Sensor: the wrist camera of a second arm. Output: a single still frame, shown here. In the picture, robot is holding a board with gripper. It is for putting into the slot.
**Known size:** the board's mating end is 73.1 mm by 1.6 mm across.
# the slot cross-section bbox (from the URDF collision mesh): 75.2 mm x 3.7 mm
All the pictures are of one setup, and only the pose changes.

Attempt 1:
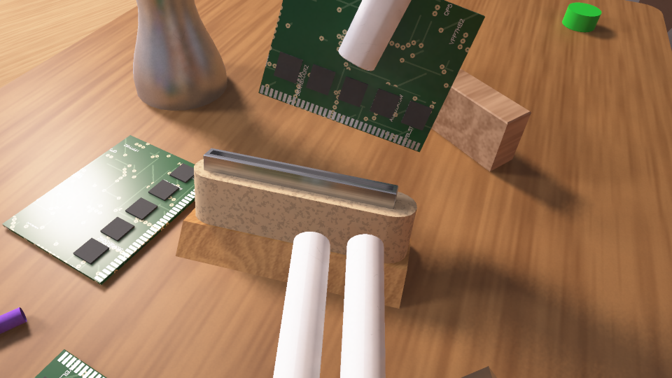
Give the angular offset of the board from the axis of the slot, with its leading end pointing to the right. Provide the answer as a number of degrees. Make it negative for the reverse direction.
-12

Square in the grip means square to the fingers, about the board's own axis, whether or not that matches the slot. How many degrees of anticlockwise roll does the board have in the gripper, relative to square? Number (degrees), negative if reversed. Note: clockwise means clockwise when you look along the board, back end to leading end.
9

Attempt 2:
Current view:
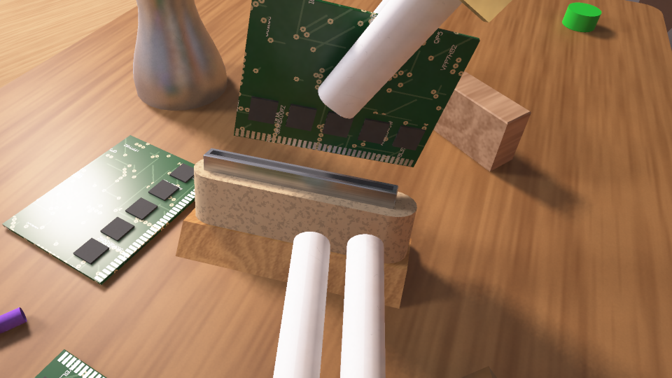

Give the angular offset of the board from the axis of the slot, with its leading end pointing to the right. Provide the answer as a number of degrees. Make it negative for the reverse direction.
-9

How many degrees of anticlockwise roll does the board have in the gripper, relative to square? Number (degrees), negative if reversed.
17

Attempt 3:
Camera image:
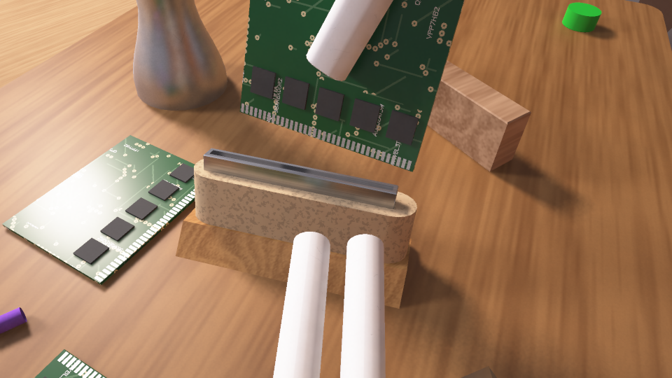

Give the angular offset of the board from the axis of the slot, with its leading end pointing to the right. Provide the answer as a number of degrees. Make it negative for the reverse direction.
-4

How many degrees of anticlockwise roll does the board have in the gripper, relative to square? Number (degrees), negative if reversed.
-4
